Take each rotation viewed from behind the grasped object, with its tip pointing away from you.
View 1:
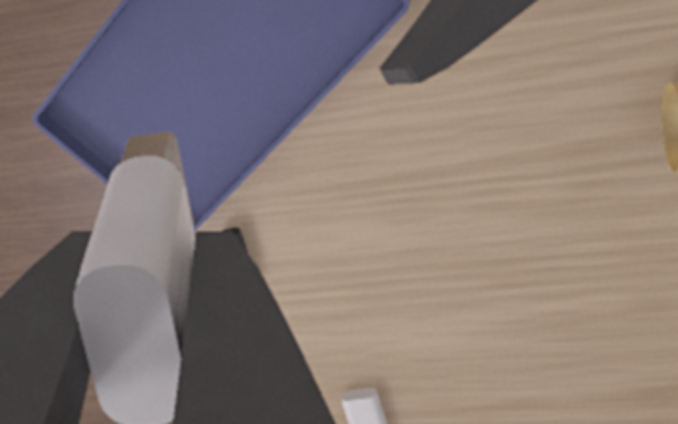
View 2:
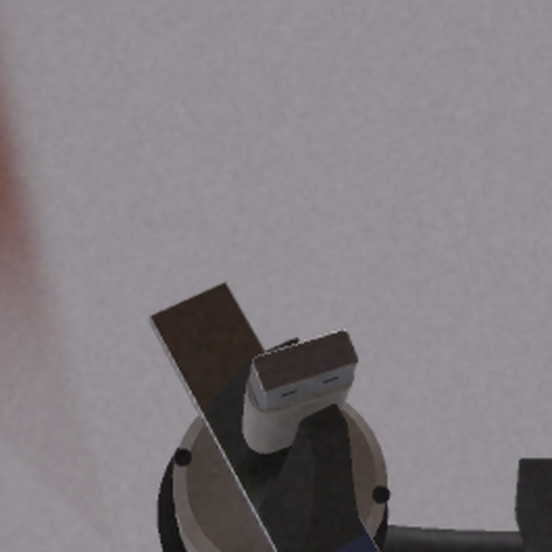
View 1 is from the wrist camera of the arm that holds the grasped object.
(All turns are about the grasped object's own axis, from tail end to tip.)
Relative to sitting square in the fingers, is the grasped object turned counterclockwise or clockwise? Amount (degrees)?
Counterclockwise, 9°
